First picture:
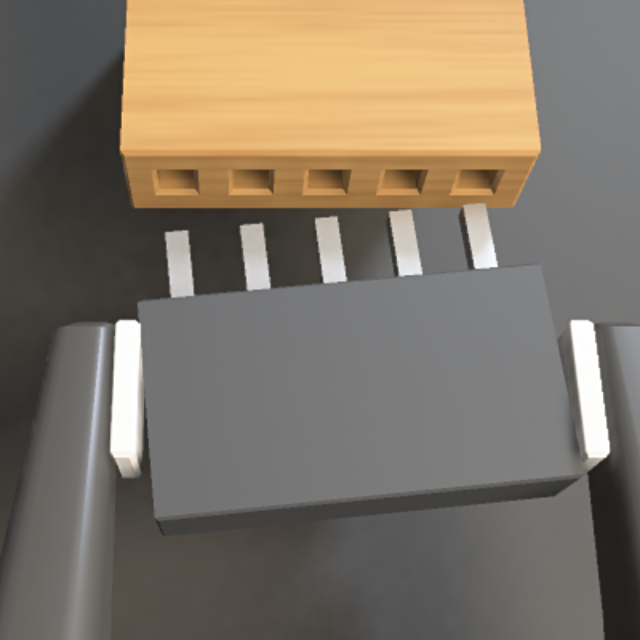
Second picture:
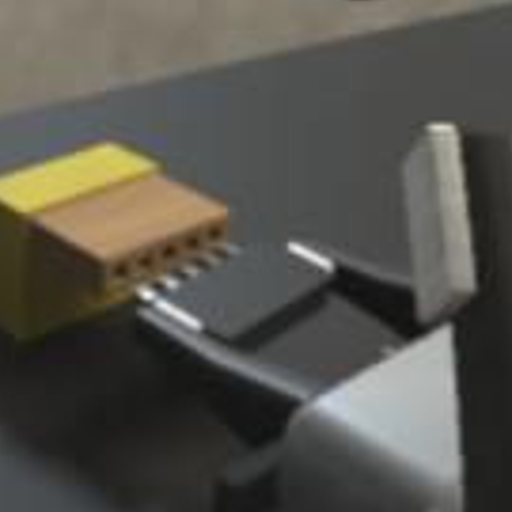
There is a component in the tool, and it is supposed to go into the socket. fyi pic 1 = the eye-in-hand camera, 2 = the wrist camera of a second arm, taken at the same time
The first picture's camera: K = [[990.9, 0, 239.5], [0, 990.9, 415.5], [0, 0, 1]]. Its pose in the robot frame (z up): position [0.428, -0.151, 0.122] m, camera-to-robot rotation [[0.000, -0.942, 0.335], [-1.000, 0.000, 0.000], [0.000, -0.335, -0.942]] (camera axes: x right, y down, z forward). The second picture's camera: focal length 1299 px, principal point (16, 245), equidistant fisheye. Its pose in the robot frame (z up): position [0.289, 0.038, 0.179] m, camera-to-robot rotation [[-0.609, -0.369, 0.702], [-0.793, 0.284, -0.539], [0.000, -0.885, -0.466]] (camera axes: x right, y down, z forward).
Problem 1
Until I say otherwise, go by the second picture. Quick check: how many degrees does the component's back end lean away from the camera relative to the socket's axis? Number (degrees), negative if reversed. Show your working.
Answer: If it were straight, the component would be seen about 52° from end-on
It's seen about 59° from end-on
Its back end leans 59 - 52 = 7° farther from the camera, so its leading end points closer to the camera
Answer: +7

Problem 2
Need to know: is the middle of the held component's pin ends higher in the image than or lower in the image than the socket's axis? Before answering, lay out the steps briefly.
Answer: Leading end at (177, 269), socket at (169, 254)
Gap along the axis ≈ 3.3 mm
Pushed straight in, it lands at (168, 263)
Its miss has a component of 8.8 px down in the image
Scale that way ≈ 4.09 px/mm
Offset = 8.8 / 4.09 = 2.2 mm
Answer: Lower

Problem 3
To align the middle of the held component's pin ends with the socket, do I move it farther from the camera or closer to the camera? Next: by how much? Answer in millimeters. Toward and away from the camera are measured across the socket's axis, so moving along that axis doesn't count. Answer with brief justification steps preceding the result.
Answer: The second picture: leading end at (177, 269), socket at (169, 254)
The first picture: leading end at (325, 222), socket at (326, 182)
Let g be the gap along the axis, d the offset away from the second picture's camera, and s the offset downward in the second picture
s ≈ 2.2 mm
In the second picture it looks 3.5 mm out along the axis: 0.78 g + 0.62 d = 3.5
In the first picture it looks -0.3 mm across the axis (right is positive): 0.73 d - 0.68 s = -0.3
Solving: g = 3.2 mm, d = 1.6 mm
Answer: 1.6 mm closer
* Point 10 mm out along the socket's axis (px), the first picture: (329, 266)
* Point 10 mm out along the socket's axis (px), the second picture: (197, 269)
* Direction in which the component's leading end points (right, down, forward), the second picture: [-0.69, -0.38, 0.62]
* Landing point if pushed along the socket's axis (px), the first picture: (324, 196)
